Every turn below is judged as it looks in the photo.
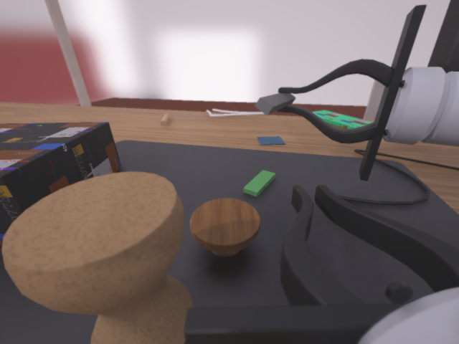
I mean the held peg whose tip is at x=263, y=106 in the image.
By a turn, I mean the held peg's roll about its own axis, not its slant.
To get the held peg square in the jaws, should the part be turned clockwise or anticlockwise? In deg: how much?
anticlockwise, 31 degrees
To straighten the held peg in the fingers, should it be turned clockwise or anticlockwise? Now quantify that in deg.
anticlockwise, 31 degrees
